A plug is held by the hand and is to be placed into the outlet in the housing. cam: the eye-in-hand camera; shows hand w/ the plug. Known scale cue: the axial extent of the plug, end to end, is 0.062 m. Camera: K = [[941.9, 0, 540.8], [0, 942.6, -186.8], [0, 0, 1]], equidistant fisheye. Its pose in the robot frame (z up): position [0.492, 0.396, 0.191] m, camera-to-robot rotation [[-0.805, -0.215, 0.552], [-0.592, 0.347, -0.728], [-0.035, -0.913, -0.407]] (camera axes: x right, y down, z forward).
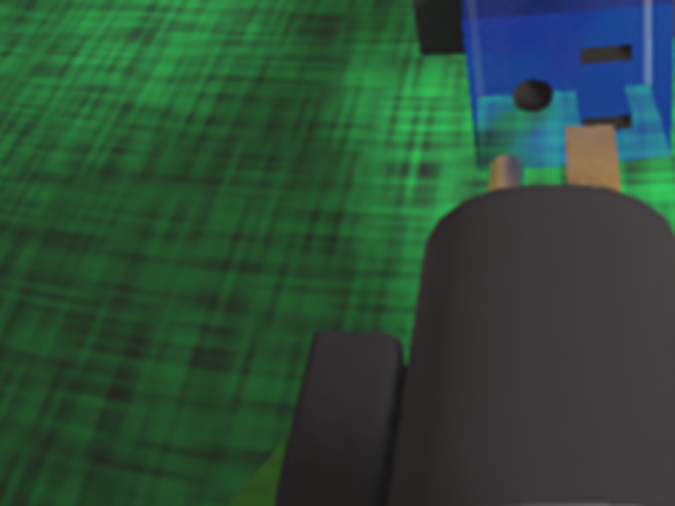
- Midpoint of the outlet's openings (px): (572, 92)
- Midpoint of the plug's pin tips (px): (551, 166)
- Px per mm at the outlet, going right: 6.7
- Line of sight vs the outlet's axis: 35°
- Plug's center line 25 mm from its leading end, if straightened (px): (566, 298)
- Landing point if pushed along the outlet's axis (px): (543, 100)

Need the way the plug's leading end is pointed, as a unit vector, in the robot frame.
[0.59, -0.80, -0.11]

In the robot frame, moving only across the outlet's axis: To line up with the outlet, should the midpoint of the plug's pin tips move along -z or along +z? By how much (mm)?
1.0 mm +z

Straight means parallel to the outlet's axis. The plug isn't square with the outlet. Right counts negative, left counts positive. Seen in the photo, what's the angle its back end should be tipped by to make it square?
-4°

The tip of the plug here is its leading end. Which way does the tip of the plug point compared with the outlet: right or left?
Right

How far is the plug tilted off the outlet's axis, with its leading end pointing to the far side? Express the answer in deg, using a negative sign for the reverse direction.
0

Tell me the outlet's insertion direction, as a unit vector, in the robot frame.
[0.64, -0.76, -0.11]
